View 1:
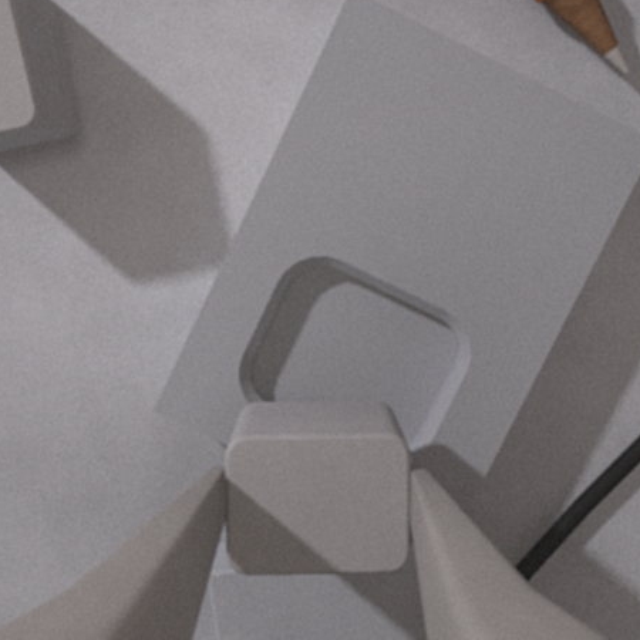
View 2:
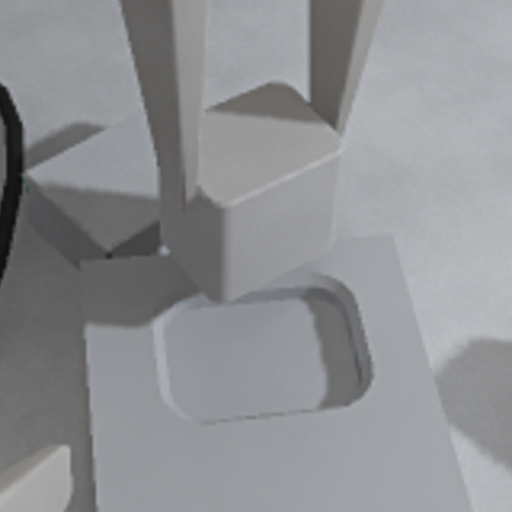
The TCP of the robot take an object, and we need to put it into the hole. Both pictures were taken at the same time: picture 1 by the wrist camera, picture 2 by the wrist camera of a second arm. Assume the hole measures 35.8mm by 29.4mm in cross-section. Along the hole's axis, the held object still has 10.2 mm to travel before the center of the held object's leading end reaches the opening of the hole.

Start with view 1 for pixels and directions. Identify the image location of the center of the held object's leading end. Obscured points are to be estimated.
(317, 460)
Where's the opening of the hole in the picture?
(354, 363)
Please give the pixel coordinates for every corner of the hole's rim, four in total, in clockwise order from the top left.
(302, 253), (473, 335), (405, 471), (236, 392)
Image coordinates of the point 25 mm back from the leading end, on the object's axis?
(318, 500)
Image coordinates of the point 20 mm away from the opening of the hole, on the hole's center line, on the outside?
(357, 386)
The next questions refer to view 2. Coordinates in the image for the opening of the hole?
(262, 343)
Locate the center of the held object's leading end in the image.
(247, 240)
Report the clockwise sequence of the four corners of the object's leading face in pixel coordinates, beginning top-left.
(157, 234), (275, 179), (336, 246), (216, 307)
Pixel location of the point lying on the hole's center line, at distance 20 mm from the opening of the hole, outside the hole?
(265, 273)
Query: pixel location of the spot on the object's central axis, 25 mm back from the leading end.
(251, 149)
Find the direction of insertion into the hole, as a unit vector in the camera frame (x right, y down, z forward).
[-0.10, 0.69, 0.72]
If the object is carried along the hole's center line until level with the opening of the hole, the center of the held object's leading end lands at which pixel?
(246, 275)
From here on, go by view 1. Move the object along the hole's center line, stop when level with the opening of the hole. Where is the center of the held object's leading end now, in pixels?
(318, 445)
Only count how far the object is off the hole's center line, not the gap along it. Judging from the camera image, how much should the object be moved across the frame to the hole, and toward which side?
7.0 mm toward the right
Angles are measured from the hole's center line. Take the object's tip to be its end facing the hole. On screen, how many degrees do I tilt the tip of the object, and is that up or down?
2°, up
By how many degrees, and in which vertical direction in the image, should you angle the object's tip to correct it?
2° up
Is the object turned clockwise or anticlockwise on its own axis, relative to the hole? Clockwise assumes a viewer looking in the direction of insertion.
Anticlockwise
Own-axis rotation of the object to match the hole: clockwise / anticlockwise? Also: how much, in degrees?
Clockwise, 26 degrees
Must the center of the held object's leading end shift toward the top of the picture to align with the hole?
Yes
